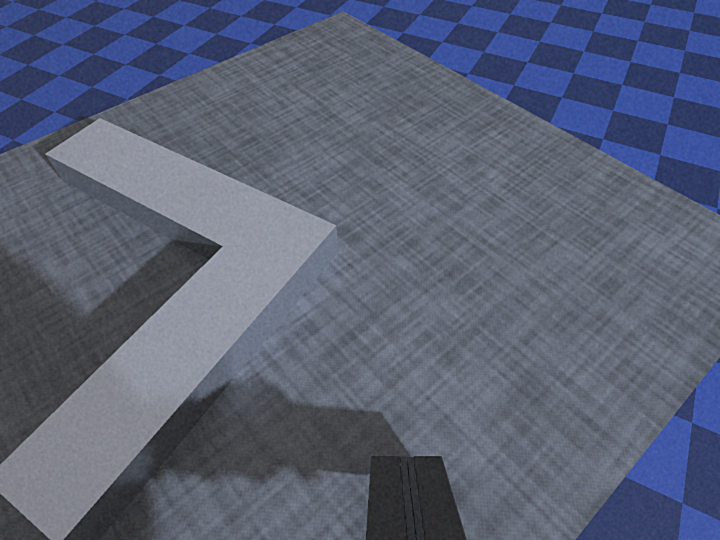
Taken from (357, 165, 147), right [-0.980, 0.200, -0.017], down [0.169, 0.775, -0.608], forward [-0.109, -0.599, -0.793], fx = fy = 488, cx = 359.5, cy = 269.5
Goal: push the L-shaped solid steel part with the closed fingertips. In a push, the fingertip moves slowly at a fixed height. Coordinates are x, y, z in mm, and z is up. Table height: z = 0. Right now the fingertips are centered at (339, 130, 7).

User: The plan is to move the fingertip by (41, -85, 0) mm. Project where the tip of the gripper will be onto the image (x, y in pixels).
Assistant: (239, 260)

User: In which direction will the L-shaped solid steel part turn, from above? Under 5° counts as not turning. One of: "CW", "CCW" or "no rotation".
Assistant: CCW
